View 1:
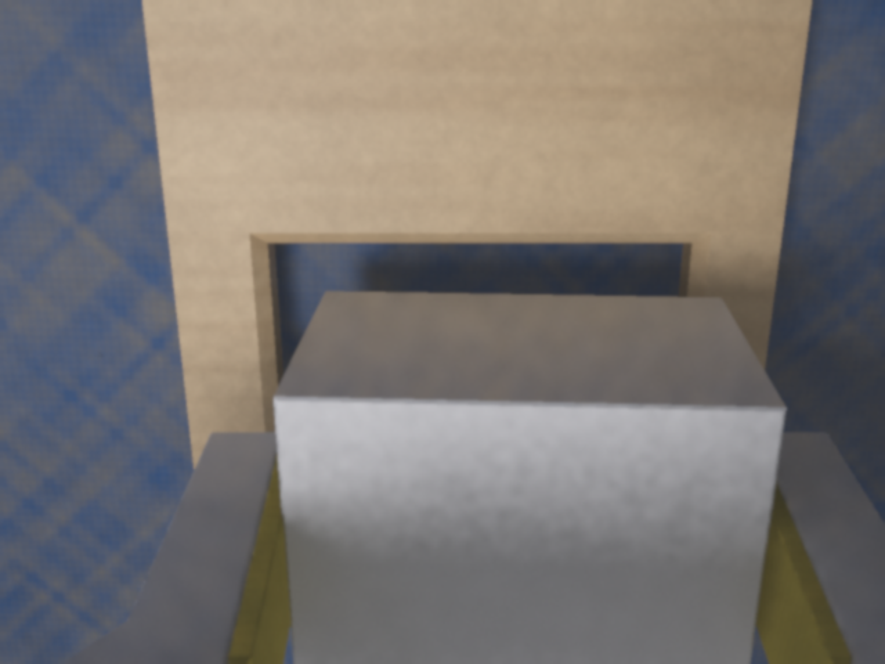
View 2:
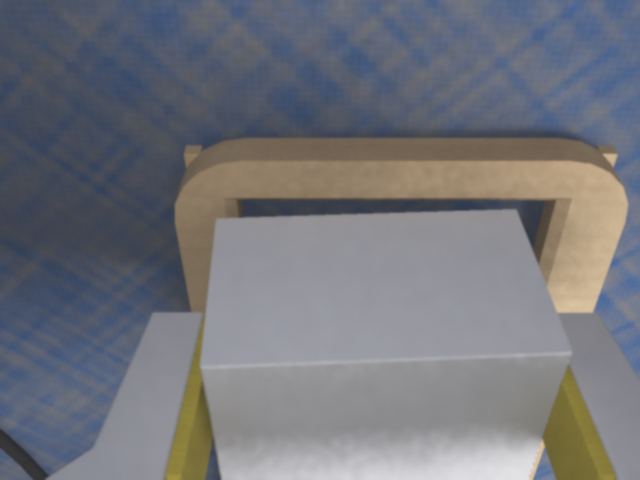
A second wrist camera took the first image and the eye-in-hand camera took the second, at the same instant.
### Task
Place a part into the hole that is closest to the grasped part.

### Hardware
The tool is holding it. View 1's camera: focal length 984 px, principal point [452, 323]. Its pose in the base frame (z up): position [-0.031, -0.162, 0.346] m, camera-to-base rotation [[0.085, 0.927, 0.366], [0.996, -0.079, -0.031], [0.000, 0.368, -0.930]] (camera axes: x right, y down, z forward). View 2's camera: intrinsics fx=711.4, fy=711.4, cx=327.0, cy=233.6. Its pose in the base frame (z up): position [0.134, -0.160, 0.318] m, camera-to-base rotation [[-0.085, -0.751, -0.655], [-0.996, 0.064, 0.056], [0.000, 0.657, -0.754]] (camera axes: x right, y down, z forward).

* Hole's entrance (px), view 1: [478, 385]
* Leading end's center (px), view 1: [518, 414]
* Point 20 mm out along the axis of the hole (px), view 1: [482, 453]
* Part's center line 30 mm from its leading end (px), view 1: [521, 531]
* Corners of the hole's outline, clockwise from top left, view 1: [264, 247], [695, 247], [670, 510], [284, 510]
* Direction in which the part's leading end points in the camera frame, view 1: [0.05, -0.37, 0.93]
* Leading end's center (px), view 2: [363, 285]
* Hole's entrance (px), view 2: [390, 287]
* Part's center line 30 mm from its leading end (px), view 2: [379, 413]
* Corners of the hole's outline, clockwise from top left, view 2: [235, 206], [559, 206], [518, 354], [251, 354]
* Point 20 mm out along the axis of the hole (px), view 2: [398, 366]
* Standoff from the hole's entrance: 2.6 mm
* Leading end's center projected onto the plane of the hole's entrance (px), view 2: [363, 276]
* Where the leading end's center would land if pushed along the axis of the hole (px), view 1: [517, 406]

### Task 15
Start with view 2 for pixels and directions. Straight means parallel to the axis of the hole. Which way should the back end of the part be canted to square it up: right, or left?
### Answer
It should be canted left.

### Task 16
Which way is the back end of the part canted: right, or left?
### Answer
It's canted right.

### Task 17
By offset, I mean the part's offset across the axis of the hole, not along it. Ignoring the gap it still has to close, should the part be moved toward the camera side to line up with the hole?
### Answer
No

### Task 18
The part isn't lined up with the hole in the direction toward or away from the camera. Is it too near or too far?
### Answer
Too near

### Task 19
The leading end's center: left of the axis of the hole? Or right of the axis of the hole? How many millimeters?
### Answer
Left, 5.3 mm

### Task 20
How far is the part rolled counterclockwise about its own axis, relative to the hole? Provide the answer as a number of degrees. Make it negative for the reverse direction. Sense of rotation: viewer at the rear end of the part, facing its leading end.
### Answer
0

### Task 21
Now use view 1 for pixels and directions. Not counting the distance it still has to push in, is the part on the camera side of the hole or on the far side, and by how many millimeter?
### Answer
On the far side, 3.8 mm.

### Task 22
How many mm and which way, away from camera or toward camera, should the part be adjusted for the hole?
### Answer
3.8 mm toward the camera.

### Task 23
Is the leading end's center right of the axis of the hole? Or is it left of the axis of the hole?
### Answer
Right

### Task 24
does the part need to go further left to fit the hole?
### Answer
yes
